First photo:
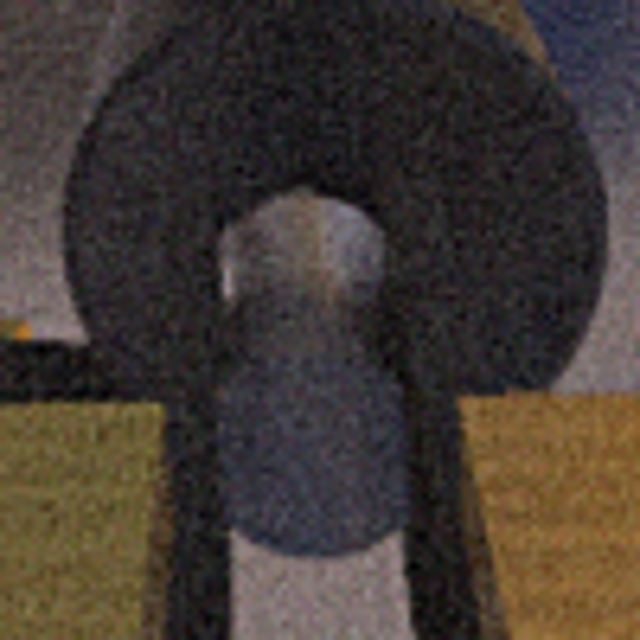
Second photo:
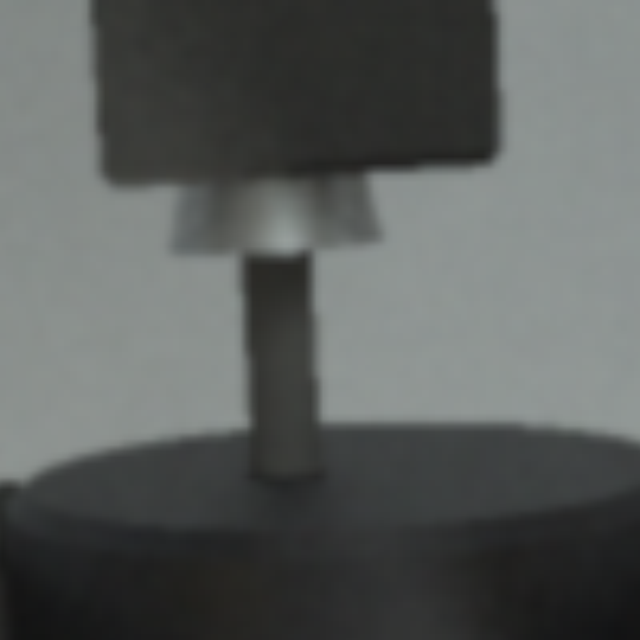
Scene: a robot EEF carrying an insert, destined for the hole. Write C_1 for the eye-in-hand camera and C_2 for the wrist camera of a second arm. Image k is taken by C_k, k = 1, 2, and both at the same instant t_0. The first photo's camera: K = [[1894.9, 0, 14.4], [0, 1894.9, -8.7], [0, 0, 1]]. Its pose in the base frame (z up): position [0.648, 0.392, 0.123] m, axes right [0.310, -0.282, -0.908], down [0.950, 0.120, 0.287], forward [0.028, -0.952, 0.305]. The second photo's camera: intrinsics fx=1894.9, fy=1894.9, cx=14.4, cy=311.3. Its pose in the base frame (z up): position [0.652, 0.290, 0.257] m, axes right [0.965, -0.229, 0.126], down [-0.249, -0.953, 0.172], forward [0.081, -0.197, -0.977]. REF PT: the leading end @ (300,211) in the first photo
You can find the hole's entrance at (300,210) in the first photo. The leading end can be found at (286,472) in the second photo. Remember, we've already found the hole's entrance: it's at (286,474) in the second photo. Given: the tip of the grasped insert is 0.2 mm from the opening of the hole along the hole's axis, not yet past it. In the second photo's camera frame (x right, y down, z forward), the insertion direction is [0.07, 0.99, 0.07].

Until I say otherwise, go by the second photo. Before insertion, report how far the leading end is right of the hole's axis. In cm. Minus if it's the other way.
0.00
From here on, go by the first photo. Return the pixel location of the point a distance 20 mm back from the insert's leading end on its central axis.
(306,328)
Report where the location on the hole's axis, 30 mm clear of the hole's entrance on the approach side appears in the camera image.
(311,396)
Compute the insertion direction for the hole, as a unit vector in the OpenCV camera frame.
[0.12, -0.25, 0.96]
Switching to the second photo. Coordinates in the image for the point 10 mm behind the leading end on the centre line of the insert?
(278,304)
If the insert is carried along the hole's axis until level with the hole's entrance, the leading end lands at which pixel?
(287,475)
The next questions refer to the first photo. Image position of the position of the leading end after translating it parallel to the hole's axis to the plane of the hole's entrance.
(300,210)
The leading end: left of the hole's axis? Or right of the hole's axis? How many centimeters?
0.00 cm
